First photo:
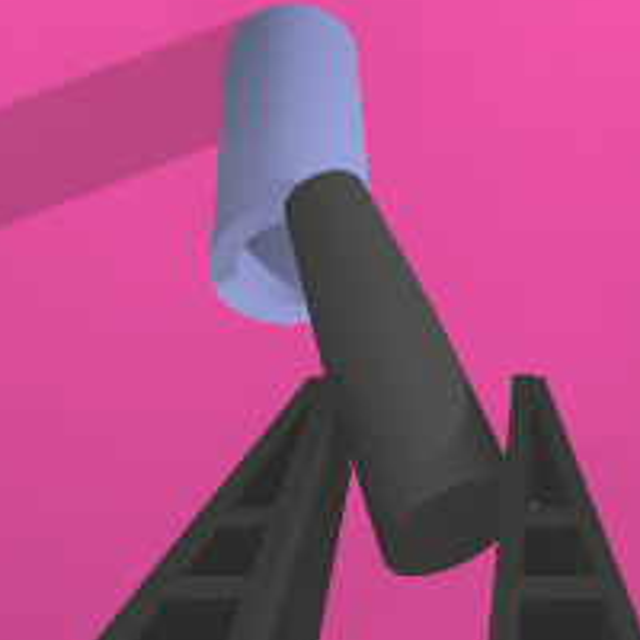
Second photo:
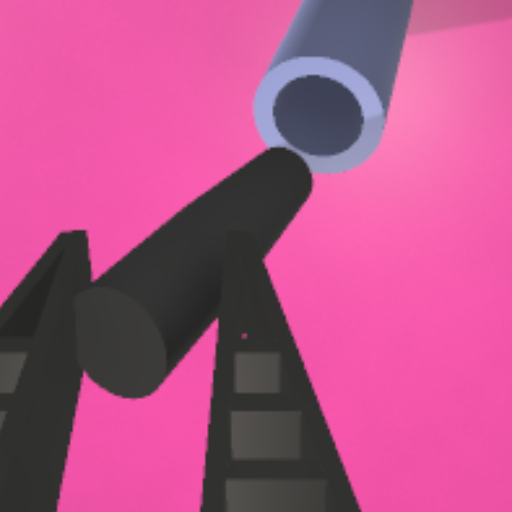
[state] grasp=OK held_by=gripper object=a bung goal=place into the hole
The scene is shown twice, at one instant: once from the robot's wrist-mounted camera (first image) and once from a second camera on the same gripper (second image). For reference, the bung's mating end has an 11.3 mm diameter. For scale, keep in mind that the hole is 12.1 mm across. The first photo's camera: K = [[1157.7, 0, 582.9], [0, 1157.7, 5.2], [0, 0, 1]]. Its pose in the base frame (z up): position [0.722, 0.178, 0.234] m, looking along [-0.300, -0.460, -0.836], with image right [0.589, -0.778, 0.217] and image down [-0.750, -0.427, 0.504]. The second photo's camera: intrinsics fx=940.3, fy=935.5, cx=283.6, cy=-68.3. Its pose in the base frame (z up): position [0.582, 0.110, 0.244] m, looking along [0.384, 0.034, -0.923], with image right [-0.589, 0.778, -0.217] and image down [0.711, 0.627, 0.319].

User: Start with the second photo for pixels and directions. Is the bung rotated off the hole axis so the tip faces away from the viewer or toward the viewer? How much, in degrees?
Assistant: away, 2 degrees
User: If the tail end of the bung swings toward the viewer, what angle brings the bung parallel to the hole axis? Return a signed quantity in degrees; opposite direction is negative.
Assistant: -2
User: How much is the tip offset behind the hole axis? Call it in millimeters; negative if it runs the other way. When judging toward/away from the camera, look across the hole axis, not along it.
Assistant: 10.0
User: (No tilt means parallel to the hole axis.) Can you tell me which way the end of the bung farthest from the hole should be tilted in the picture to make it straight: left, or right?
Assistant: Right
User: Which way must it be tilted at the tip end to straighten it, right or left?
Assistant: left
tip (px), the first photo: [325, 201]
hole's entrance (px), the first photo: [294, 265]
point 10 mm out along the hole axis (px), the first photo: [294, 333]
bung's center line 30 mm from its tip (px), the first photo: [419, 439]
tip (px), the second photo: [283, 176]
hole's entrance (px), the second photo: [317, 116]
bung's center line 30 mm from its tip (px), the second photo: [162, 295]
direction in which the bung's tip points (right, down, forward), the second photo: [0.43, -0.19, 0.88]
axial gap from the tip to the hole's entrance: 1.2 mm
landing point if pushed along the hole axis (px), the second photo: [285, 171]
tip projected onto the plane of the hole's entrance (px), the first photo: [325, 194]
